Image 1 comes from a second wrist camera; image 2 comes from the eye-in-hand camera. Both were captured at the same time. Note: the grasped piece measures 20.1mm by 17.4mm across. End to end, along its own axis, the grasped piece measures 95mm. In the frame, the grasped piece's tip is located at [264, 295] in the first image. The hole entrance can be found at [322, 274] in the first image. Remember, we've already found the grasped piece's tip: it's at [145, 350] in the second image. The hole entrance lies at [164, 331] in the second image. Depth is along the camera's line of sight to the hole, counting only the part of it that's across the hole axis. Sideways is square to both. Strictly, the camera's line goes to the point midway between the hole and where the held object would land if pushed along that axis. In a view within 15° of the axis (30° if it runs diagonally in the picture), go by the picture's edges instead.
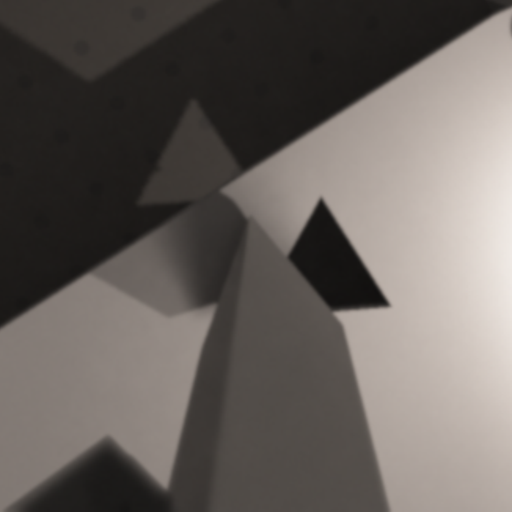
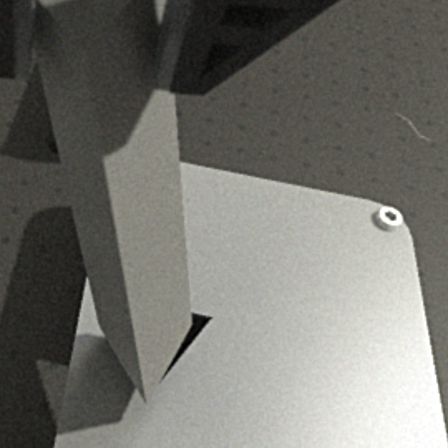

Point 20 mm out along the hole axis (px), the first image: [352, 339]
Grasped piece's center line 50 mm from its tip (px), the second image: [122, 205]
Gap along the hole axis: 5 mm
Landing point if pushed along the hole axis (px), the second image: [142, 360]
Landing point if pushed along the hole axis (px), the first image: [260, 281]
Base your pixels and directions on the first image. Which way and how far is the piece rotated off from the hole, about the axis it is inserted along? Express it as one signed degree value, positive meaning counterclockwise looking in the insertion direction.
+8°
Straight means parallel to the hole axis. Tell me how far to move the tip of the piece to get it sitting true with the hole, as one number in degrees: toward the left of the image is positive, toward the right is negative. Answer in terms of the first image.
4°
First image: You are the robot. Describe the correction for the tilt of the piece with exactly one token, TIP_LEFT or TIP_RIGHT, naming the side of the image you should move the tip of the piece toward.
TIP_LEFT
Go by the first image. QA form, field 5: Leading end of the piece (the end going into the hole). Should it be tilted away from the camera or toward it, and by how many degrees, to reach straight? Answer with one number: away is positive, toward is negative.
-13°
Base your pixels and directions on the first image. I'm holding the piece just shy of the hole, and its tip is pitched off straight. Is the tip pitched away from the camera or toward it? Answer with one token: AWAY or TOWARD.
AWAY
